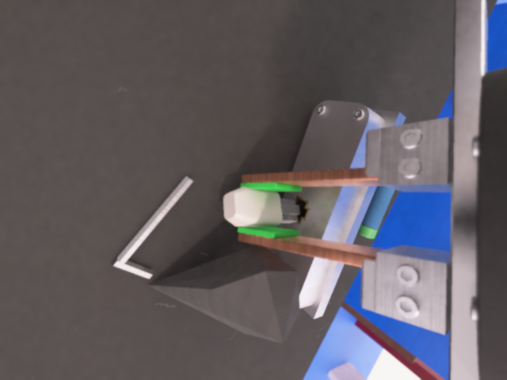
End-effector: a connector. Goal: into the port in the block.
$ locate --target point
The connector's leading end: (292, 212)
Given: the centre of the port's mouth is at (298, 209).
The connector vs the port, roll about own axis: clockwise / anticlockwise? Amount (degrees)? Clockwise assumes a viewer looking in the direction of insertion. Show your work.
Across its tip, its midline runs from (290, 201) to (293, 222)
Matched to the port, that would run from (295, 202) to (288, 221)
So it's rolled about 37° anticlockwise
Final answer: anticlockwise, 37°

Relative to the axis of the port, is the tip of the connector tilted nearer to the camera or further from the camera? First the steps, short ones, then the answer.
Tip at (292, 212)
30 mm back along its center line: (250, 207)
If it were straight, that would be at (251, 208)
The difference has a component of 1.5 px further from the camera
At about 1.36 px/mm, that's 1.5 / 1.36 = 1.1 mm
Its back end leans asin(1.1 / 30) = 2° that way, so its tip points nearer to the camera
Final answer: nearer

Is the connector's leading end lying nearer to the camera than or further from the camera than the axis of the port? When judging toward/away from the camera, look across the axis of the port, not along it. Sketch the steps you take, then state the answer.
Tip at (292, 212), port at (298, 209)
Gap along the axis ≈ 1.9 mm
Pushed straight in, it lands at (294, 212)
Its miss has a component of 3.8 px further from the camera
Scale that way ≈ 1.42 px/mm
Offset = 3.8 / 1.42 = 2.7 mm
Final answer: further

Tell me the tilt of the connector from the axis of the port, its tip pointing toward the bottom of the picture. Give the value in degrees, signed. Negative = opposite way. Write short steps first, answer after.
Tip at (292, 212)
30 mm back along its center line: (250, 207)
If it were straight, that would be at (251, 208)
The difference has a component of 0.7 px toward the top of the picture
At about 2.09 px/mm, that's 0.7 / 2.09 = 0.3 mm
Its back end leans asin(0.3 / 30) = 1° that way, so its tip points toward the bottom of the picture
Final answer: +1

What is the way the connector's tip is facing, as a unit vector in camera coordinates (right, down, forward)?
[0.77, 0.12, 0.62]
